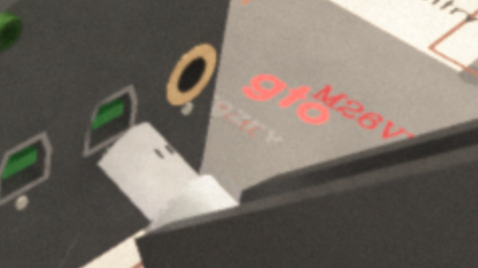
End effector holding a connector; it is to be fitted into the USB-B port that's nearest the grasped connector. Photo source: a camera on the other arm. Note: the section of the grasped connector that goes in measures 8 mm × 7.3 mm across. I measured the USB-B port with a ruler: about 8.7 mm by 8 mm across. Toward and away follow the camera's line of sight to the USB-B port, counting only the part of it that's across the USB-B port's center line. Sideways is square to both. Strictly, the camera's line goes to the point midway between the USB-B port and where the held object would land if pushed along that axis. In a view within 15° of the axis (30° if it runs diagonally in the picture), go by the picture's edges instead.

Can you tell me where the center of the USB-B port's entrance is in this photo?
(111, 119)

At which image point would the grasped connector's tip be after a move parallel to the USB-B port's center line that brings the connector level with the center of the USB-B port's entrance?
(107, 128)

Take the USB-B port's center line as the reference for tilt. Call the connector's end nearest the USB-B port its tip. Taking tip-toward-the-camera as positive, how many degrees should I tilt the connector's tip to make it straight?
-17 degrees

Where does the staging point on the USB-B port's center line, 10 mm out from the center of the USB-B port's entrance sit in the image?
(158, 154)

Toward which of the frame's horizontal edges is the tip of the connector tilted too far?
Toward the top edge

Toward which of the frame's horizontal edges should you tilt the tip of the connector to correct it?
Toward the bottom edge

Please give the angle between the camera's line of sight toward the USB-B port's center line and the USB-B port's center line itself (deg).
59

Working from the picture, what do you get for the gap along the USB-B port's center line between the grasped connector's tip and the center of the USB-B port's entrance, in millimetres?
3.6

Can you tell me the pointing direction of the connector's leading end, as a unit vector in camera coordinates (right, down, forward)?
[-0.67, -0.68, 0.30]

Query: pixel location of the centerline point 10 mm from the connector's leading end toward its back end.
(169, 189)

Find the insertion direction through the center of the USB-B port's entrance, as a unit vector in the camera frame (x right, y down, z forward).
[-0.68, -0.46, 0.57]

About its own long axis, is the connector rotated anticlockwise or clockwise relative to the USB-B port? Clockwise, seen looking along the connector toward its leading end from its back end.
Clockwise

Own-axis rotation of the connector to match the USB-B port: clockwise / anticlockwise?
Anticlockwise

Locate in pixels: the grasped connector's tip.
(123, 141)

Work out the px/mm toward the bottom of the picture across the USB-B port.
6.7

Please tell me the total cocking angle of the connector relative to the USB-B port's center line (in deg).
20
